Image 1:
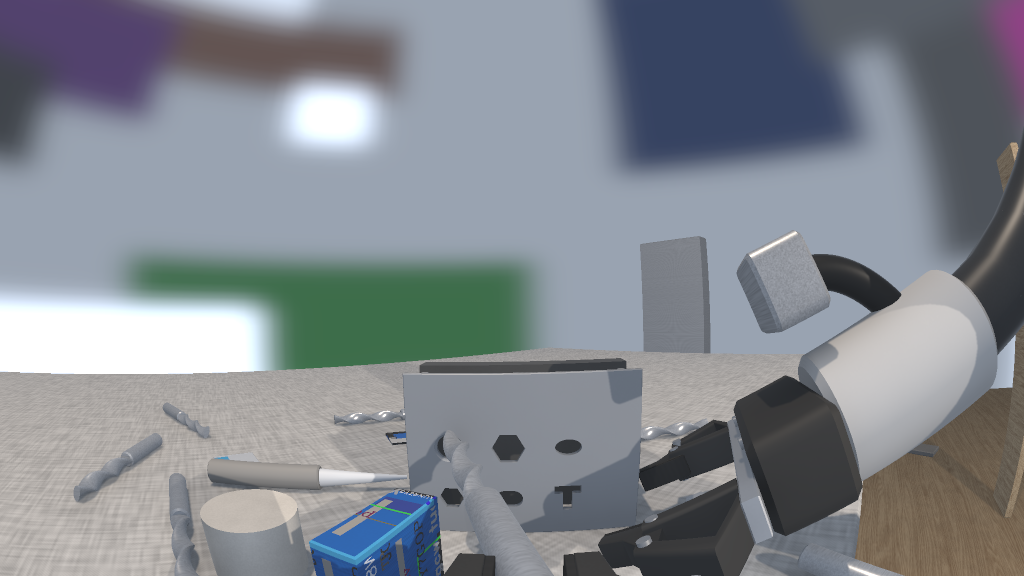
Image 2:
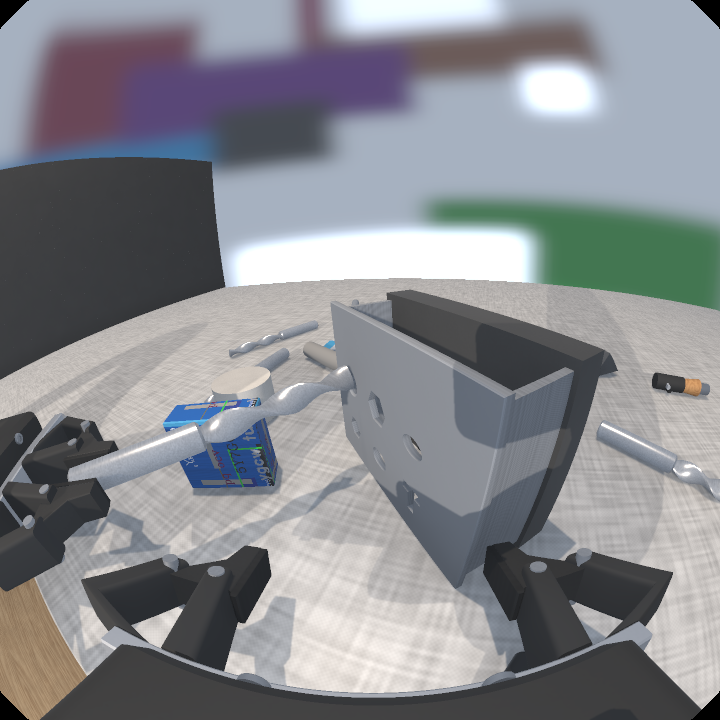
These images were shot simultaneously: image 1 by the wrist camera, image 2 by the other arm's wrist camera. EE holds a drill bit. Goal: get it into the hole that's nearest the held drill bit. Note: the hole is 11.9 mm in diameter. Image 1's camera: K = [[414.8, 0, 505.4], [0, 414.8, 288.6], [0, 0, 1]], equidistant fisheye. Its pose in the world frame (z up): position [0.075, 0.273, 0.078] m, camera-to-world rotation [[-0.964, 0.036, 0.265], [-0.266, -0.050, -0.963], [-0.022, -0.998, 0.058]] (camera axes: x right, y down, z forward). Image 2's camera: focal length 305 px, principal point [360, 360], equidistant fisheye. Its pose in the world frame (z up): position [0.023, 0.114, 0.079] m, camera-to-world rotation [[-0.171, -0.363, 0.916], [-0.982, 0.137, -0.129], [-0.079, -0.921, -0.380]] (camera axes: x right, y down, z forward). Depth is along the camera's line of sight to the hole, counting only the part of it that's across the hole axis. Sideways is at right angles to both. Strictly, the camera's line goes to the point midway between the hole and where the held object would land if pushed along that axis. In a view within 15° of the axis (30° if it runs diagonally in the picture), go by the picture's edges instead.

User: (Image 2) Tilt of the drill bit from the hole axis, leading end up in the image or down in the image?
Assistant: up
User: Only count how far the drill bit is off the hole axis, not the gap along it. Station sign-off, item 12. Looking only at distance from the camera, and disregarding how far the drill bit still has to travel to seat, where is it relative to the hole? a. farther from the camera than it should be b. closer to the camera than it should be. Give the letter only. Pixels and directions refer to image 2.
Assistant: b
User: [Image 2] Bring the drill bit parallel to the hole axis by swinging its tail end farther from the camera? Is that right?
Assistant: yes
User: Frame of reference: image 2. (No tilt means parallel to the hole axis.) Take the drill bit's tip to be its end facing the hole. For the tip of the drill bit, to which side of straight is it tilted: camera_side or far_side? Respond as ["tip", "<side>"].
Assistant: ["tip", "far_side"]
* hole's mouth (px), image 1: [448, 448]
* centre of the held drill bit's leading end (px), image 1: [453, 440]
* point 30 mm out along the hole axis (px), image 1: [435, 471]
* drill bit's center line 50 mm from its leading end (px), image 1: [472, 480]
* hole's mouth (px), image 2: [351, 382]
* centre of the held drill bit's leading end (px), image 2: [348, 376]
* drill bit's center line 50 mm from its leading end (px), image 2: [246, 417]
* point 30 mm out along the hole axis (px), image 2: [289, 397]
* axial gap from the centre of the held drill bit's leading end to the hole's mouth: 1.7 mm
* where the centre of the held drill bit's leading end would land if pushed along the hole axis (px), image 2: [352, 375]
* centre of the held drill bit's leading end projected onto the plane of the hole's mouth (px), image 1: [453, 439]
